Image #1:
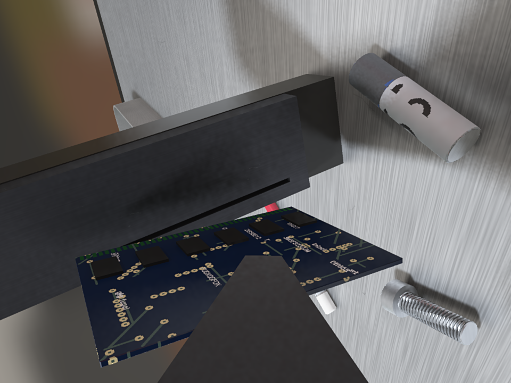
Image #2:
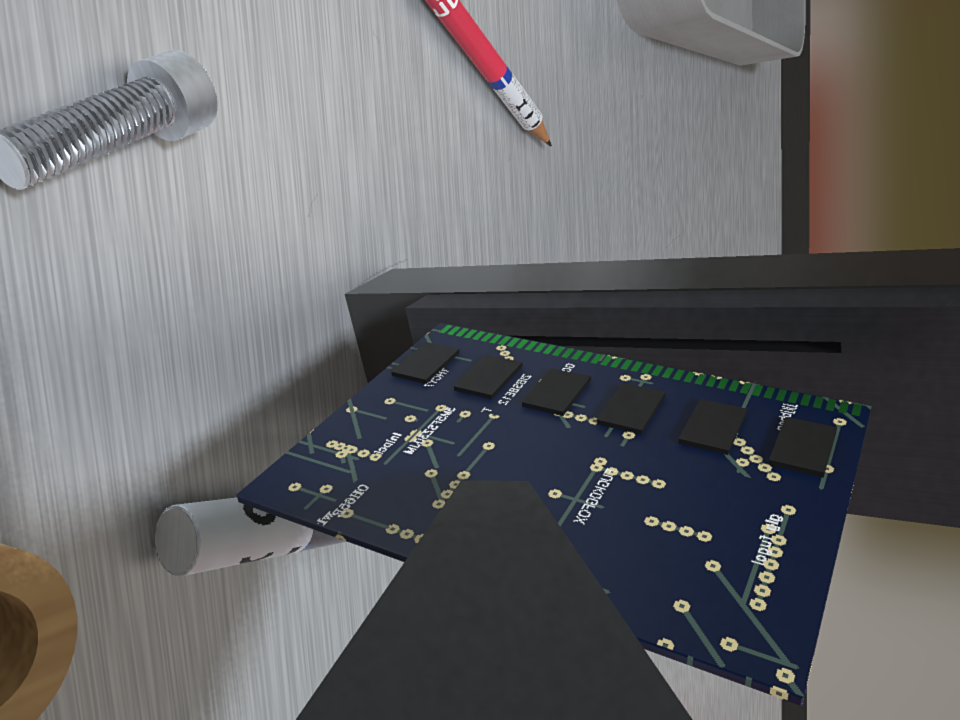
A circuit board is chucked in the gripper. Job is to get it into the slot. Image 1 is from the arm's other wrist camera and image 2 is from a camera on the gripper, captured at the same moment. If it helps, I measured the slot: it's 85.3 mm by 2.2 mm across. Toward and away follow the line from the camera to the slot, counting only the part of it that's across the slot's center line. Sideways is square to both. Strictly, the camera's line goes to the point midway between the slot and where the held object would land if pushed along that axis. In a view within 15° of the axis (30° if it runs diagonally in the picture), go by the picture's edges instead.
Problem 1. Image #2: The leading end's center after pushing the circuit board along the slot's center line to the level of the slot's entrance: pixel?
(646, 343)
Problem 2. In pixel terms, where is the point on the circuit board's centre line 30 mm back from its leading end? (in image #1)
(226, 259)
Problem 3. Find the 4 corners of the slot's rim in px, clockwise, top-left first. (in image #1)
(98, 255), (286, 178), (287, 182), (100, 260)
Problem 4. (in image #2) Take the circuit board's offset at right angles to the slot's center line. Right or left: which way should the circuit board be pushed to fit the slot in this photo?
It should be pushed to the left.
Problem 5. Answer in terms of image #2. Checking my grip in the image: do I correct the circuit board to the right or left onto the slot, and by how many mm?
Left, 4.6 mm
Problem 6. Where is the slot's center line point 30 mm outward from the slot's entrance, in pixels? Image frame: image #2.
(552, 406)
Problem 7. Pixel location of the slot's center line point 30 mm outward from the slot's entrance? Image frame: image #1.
(233, 245)
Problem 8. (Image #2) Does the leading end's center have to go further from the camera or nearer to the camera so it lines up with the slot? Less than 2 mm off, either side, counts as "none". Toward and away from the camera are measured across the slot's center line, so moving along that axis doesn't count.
further
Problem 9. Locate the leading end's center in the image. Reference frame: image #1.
(195, 230)
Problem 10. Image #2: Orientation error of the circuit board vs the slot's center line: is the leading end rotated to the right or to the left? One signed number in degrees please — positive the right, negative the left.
-4
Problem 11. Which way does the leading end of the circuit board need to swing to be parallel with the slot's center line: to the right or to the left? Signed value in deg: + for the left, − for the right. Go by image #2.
-4
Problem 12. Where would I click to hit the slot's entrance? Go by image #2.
(615, 342)
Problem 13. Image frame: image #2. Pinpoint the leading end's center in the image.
(628, 362)
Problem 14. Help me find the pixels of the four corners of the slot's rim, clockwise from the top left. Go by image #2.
(449, 334), (832, 341), (832, 352), (451, 343)
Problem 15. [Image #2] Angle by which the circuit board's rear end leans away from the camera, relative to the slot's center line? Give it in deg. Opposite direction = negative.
3
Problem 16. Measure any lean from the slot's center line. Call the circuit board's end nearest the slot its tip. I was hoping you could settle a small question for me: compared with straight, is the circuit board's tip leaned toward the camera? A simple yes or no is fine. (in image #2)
Yes
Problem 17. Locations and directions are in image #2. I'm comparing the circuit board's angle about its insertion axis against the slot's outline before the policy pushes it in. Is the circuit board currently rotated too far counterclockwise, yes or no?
No.
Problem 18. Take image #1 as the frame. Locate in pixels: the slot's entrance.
(201, 215)
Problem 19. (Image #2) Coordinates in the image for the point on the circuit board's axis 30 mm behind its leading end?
(565, 449)
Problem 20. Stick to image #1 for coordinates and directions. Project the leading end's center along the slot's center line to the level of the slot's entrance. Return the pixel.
(186, 221)
